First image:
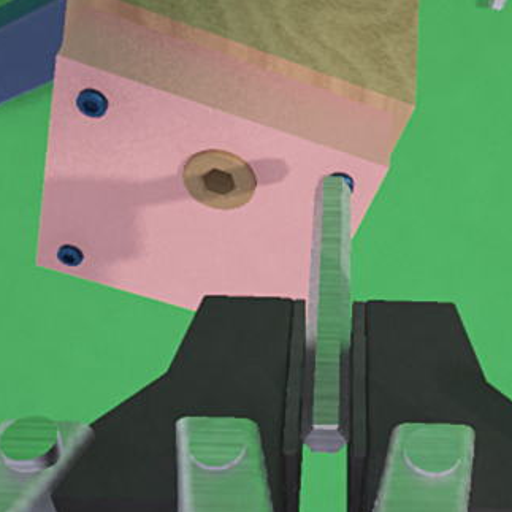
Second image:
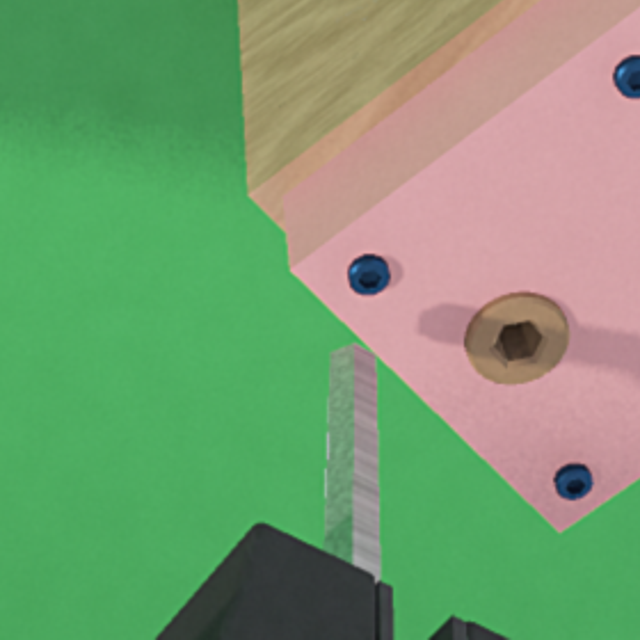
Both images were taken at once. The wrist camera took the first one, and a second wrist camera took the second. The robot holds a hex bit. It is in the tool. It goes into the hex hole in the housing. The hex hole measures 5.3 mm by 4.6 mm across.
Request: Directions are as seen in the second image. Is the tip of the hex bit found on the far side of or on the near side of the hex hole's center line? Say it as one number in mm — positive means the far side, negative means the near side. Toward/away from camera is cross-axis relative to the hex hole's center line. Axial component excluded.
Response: -8.7
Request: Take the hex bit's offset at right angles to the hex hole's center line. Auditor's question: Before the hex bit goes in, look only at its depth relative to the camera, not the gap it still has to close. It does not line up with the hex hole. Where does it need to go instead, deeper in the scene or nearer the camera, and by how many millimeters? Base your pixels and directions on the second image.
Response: Deeper in the scene, 8.7 mm
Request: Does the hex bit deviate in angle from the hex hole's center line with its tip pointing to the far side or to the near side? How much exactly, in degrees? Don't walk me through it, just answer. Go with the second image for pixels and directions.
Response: near side, 1 degree
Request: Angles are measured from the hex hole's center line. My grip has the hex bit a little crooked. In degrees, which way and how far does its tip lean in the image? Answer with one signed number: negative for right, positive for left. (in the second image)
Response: -7°
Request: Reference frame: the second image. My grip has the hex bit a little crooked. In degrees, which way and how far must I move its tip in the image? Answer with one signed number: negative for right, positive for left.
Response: 7°
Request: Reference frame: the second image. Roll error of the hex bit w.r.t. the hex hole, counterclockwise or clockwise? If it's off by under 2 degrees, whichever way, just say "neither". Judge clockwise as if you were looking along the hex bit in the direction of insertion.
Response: counterclockwise
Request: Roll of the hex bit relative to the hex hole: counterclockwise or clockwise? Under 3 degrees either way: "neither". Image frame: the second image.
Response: counterclockwise
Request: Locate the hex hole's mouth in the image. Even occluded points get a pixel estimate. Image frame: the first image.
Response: [218, 184]
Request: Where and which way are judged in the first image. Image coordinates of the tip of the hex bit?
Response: [332, 188]
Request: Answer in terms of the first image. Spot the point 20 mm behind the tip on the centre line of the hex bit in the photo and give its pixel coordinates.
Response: [329, 284]
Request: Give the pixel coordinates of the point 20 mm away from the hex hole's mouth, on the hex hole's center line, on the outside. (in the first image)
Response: [190, 282]
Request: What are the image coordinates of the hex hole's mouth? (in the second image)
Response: [519, 344]
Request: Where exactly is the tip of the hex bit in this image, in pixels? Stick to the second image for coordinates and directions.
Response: [352, 361]
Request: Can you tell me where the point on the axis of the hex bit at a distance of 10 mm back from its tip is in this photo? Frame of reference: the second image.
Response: [352, 445]
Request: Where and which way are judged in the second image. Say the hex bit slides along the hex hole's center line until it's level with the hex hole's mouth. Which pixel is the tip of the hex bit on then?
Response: [345, 320]
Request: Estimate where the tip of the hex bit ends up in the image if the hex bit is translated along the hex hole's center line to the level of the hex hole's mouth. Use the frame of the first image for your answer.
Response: [336, 160]
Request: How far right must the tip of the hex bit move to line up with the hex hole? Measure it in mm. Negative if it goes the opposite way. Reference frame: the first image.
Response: -15.9
